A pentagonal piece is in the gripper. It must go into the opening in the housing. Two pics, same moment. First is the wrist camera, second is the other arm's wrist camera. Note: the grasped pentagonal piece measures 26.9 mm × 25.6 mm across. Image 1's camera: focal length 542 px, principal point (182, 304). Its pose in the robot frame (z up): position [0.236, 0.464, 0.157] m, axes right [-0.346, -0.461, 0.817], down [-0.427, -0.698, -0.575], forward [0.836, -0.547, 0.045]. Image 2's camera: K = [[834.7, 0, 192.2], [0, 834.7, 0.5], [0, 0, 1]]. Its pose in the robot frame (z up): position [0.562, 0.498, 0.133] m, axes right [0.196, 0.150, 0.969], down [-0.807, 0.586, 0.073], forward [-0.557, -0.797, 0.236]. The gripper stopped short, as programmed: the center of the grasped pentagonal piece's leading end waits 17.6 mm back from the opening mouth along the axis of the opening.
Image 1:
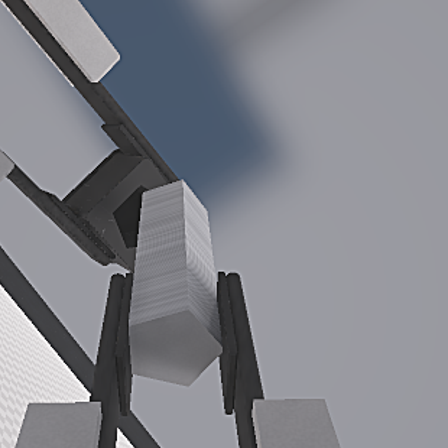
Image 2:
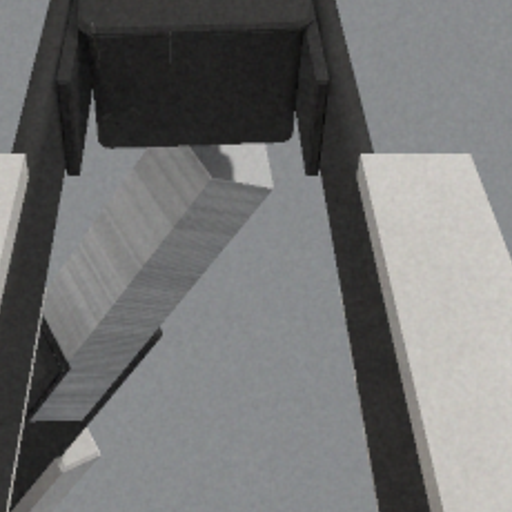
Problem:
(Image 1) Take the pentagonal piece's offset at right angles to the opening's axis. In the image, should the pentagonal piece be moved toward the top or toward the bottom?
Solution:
Bottom
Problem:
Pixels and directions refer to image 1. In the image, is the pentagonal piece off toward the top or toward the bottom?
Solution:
Top
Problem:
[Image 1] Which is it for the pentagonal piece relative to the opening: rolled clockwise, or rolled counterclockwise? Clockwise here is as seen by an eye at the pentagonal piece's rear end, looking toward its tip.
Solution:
clockwise
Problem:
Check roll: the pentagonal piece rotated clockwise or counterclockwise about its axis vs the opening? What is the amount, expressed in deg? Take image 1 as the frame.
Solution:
16° clockwise
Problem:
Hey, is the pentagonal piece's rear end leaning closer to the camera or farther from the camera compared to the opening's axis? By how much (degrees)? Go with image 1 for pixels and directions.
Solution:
22° closer
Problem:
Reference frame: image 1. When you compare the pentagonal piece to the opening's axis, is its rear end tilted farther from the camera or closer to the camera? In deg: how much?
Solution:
22° closer
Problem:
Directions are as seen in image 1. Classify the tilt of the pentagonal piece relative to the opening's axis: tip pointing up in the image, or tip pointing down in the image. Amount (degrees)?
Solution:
24° up
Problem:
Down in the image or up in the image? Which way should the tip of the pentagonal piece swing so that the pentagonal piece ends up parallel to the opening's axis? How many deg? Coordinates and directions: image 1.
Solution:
24° down
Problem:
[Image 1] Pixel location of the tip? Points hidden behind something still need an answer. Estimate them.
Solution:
(172, 211)
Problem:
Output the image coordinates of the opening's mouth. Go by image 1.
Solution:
(142, 218)
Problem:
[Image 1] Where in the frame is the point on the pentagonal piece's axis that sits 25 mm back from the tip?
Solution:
(172, 240)
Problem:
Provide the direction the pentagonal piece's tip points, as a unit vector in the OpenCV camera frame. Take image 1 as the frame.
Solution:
[-0.02, -0.57, 0.82]
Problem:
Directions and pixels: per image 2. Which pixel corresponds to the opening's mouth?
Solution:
(191, 78)
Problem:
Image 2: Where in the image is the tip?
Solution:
(225, 143)
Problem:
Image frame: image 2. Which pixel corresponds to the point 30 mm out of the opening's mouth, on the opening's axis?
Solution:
(191, 177)
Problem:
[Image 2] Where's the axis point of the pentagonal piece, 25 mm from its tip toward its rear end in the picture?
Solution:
(167, 218)
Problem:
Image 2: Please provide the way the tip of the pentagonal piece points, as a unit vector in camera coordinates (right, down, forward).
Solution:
[0.51, -0.76, -0.40]
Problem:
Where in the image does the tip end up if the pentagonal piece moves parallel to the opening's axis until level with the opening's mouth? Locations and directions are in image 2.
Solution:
(227, 82)
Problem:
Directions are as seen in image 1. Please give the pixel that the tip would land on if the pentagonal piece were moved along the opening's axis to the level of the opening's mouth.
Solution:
(152, 204)
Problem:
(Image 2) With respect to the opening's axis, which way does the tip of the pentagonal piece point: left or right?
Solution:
right
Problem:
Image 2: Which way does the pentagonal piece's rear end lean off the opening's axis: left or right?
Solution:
left
